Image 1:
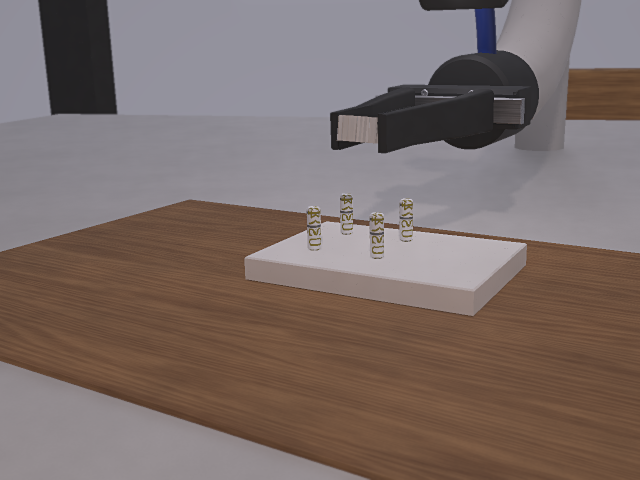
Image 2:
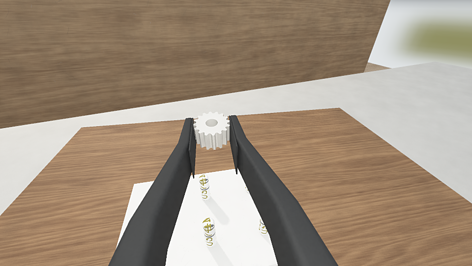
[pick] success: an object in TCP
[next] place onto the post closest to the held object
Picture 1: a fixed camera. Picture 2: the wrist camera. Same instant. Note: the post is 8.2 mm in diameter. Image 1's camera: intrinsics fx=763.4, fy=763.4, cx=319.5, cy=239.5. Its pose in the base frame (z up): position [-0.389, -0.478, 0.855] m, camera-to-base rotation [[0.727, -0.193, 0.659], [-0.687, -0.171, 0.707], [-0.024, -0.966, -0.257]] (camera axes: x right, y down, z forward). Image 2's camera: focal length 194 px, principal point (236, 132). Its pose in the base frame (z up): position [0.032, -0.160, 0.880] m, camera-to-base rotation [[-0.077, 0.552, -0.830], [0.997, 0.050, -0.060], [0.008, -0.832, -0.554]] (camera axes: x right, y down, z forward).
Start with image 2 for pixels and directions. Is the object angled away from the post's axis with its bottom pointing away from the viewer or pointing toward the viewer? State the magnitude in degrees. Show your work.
If it were straight, the object would be seen about 55° from end-on
It's seen about 46° from end-on
Its top leans 55 - 46 = 9° toward the viewer, so its bottom points away from the viewer
Answer: Away, 9 degrees
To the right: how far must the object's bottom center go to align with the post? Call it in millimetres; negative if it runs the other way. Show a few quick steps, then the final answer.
Bottom at (212, 137), post at (203, 177)
Gap along the axis ≈ 39.6 mm
Pushed straight on, it lands at (215, 175)
Its miss has a component of 12.2 px to the right
Scale that way ≈ 1.2 px/mm
Offset = 12.2 / 1.2 = 10.2 mm
Answer: -10.2
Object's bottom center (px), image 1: (359, 142)
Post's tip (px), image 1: (376, 213)
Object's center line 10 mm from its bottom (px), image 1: (361, 123)
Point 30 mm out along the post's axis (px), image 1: (376, 160)
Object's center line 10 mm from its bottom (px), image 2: (211, 126)
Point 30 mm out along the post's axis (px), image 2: (200, 149)
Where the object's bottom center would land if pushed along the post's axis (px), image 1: (360, 211)
